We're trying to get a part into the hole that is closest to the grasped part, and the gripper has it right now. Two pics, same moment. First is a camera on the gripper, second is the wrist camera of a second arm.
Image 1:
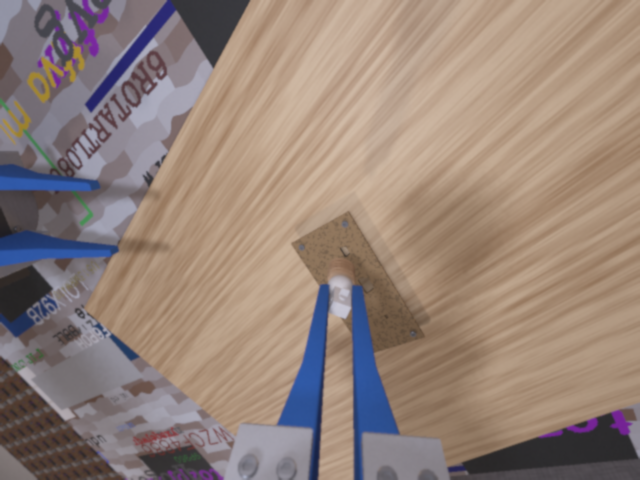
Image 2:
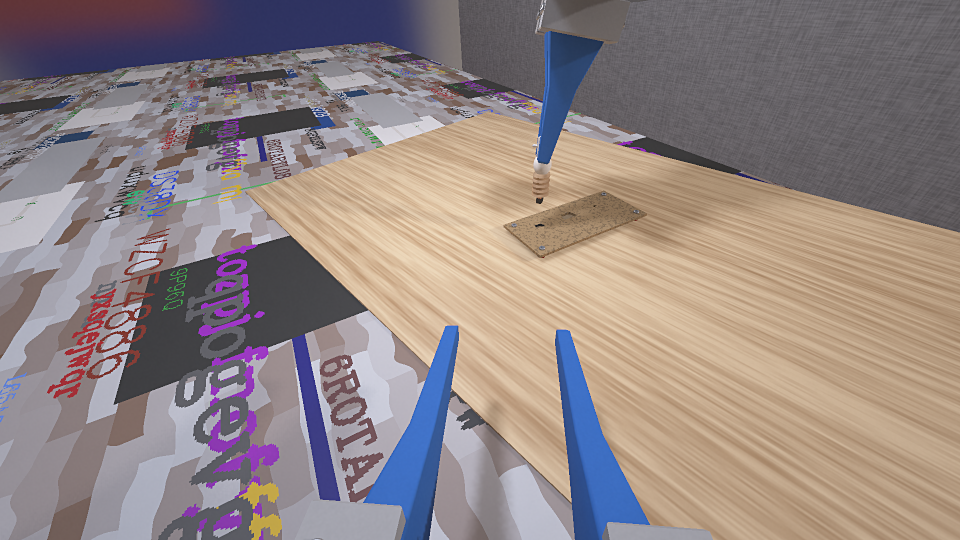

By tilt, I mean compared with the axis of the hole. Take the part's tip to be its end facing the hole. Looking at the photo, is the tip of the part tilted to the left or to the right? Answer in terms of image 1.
To the left.

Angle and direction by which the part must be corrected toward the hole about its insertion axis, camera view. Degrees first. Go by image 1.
37° clockwise

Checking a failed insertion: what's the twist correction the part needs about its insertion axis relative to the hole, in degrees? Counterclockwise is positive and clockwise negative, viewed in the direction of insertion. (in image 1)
-37°

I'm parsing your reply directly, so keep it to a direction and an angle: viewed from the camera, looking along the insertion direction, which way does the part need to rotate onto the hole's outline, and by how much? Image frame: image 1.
clockwise 37°

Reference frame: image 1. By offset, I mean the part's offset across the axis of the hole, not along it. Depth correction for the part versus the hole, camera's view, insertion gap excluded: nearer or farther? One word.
farther
